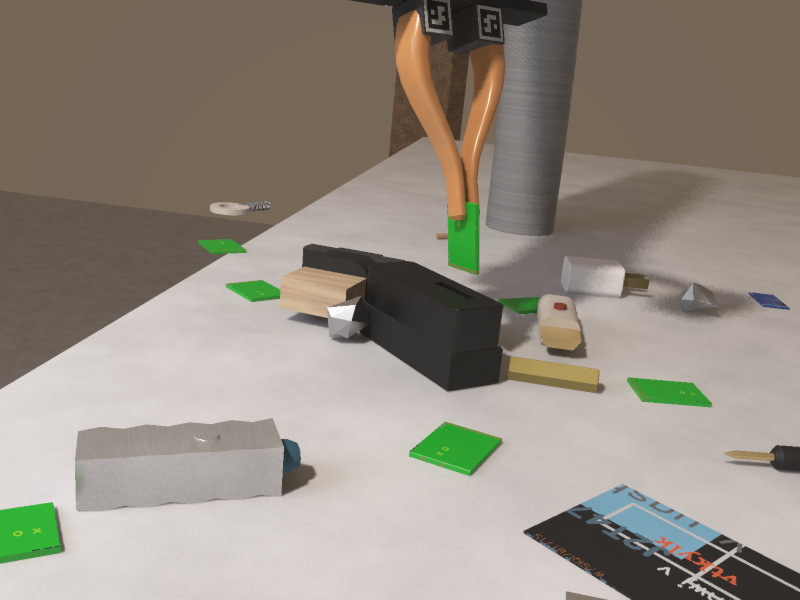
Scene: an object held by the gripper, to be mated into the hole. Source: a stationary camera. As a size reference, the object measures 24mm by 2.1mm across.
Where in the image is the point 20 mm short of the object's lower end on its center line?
[463, 227]
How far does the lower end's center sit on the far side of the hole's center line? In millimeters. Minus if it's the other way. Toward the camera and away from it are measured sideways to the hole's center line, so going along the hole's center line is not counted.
7.3
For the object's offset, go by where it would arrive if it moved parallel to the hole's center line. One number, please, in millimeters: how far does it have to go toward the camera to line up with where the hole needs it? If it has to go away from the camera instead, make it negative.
+7.3 mm
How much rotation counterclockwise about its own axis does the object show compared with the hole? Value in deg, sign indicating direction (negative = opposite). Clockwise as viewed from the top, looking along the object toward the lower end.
-3.3
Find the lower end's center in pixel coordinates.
[463, 269]
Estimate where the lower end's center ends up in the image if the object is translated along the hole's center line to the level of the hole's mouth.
[461, 286]
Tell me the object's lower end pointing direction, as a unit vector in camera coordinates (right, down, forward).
[0.03, 0.97, 0.25]
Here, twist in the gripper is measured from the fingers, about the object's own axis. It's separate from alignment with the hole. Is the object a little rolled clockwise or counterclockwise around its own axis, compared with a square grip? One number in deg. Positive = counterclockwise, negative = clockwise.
-10.5
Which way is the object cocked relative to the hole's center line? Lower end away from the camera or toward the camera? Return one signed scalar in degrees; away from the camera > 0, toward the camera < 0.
-1.2
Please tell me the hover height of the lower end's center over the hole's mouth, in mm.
8.3 mm
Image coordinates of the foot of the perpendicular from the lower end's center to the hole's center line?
[456, 272]
